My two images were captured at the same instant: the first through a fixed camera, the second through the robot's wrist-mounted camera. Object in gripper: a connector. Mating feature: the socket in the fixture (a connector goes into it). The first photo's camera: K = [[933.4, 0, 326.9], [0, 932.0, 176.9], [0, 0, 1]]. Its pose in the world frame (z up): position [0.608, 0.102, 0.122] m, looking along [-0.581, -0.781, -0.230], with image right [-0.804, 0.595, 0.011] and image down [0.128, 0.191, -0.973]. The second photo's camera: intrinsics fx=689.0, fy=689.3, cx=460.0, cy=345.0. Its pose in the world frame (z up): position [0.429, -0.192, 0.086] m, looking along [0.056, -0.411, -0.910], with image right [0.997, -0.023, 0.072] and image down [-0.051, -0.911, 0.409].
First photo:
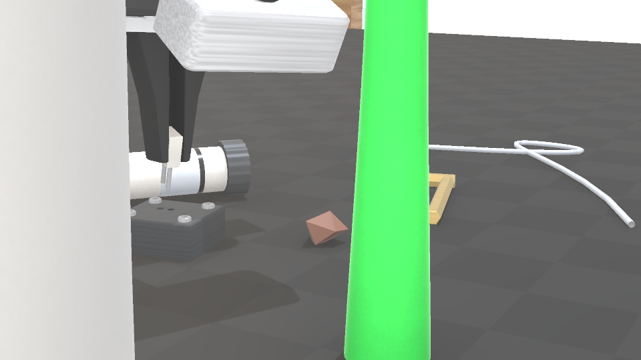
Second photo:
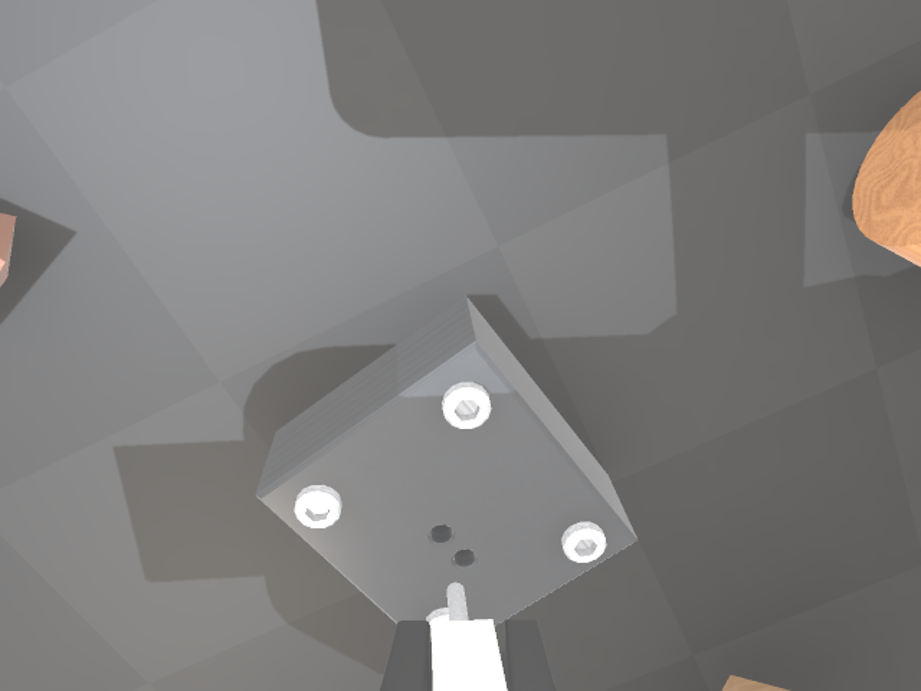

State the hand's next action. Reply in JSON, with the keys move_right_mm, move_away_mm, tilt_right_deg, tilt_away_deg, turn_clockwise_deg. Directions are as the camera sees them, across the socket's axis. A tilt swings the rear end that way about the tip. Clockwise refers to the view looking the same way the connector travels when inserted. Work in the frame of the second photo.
{"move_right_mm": 0.4, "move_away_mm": -0.2, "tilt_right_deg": -1, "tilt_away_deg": 15, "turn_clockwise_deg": -36}
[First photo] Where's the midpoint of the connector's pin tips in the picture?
[165, 185]
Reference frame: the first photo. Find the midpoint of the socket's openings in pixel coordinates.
[165, 208]
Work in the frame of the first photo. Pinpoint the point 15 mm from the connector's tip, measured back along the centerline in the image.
[168, 153]
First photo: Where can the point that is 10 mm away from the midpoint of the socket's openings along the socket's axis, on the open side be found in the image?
[165, 186]
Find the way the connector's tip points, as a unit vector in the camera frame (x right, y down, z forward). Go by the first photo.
[-0.16, 0.89, 0.42]
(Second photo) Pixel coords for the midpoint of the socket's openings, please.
[453, 547]
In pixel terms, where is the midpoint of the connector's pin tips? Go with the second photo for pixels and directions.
[455, 611]
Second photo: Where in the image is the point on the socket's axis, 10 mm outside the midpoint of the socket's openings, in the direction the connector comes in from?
[458, 605]
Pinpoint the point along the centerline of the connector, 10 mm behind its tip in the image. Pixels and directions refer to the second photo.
[461, 664]
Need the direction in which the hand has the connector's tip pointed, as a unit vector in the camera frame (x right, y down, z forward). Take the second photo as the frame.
[-0.07, -0.16, 0.98]
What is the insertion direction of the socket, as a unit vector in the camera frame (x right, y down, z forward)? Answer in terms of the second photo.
[-0.07, -0.41, 0.91]
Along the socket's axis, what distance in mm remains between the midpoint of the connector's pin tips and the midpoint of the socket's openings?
10.5 mm
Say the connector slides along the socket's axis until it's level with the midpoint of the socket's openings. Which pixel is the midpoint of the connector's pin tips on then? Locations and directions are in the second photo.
[450, 549]
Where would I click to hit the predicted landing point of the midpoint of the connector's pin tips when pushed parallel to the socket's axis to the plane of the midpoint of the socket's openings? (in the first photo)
[166, 208]
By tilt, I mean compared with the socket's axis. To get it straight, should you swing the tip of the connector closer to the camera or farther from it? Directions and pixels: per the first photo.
closer
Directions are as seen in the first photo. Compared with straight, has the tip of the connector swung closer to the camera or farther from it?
farther
